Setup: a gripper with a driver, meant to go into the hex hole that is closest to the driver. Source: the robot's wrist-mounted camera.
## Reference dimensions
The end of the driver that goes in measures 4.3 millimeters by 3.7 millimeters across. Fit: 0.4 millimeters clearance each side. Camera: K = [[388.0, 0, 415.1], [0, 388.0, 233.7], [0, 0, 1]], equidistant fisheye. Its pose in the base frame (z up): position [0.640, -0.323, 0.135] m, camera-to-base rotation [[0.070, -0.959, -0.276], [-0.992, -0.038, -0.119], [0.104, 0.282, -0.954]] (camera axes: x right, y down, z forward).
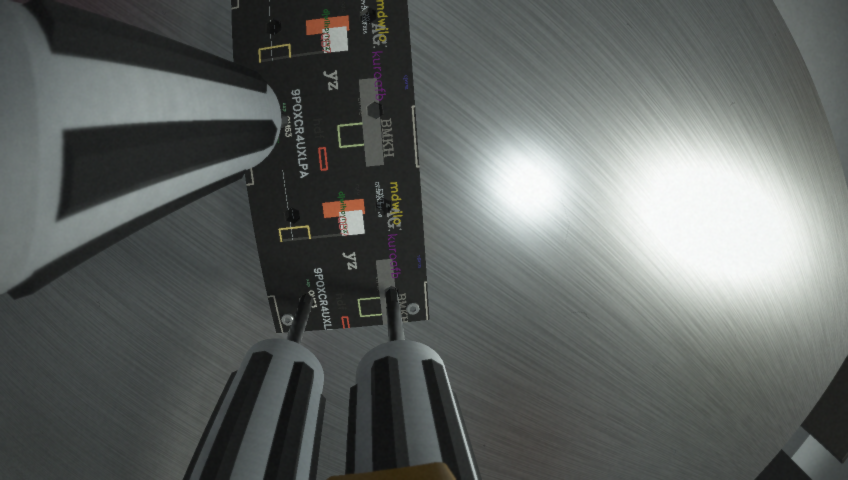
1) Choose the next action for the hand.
Twist the driver 10° clockwise, as seen from its back end. Then push it straight in.
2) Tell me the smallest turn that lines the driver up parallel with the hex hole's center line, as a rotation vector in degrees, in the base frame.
[0, 0, 0]
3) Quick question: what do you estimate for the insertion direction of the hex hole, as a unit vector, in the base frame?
[0.00, 0.00, -1.00]
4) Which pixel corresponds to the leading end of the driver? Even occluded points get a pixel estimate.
[391, 293]
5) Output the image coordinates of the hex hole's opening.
[391, 293]
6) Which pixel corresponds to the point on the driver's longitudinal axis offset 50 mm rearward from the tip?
[402, 389]
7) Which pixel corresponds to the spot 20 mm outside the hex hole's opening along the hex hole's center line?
[394, 323]
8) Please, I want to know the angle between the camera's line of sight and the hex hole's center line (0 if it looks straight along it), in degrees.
25°
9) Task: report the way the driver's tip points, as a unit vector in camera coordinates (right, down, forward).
[-0.10, -0.28, 0.96]
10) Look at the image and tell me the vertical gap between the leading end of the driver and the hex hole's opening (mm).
0.2 mm
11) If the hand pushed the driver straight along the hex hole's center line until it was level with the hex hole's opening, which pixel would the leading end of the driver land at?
[391, 293]
